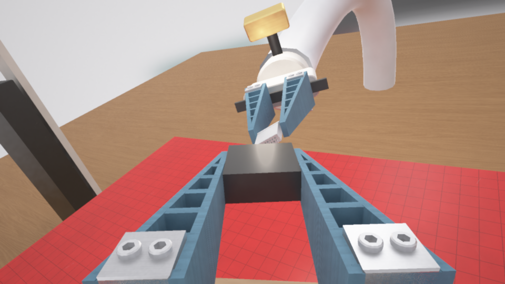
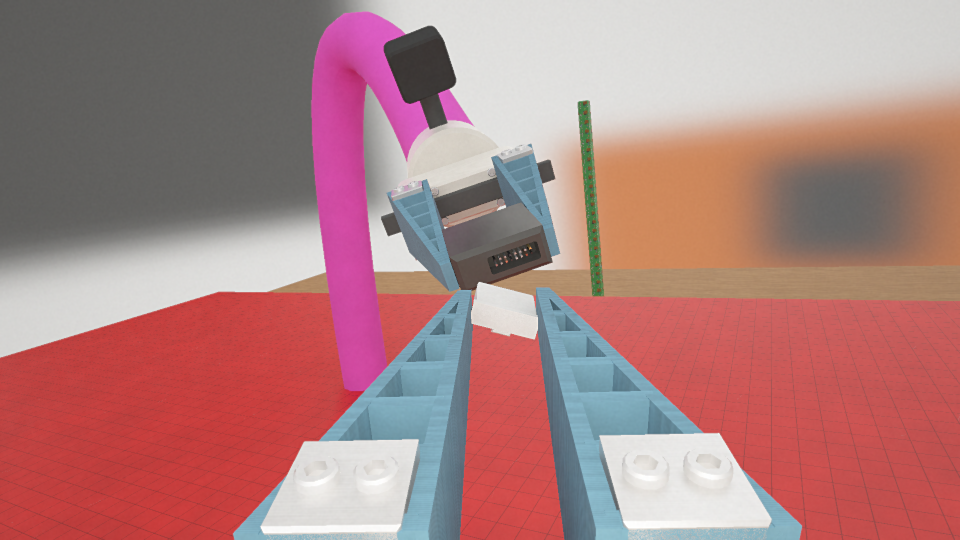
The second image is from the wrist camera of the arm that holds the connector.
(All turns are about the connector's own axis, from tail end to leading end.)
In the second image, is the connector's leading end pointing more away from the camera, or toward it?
Away
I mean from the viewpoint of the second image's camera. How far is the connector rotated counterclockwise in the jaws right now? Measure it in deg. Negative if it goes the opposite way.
-17
